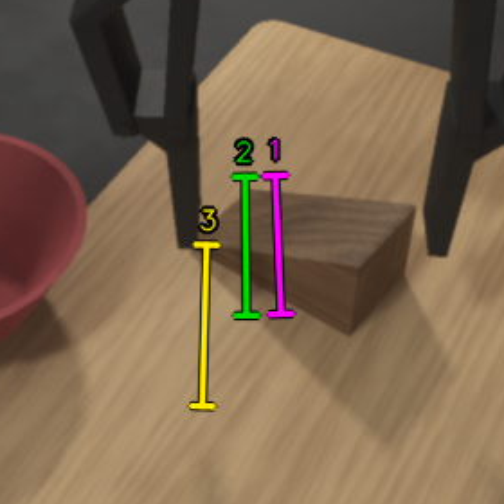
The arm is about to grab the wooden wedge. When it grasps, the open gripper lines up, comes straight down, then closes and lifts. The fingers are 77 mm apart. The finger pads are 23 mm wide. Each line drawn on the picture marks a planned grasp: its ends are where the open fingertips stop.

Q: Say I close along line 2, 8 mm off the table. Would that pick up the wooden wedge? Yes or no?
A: No
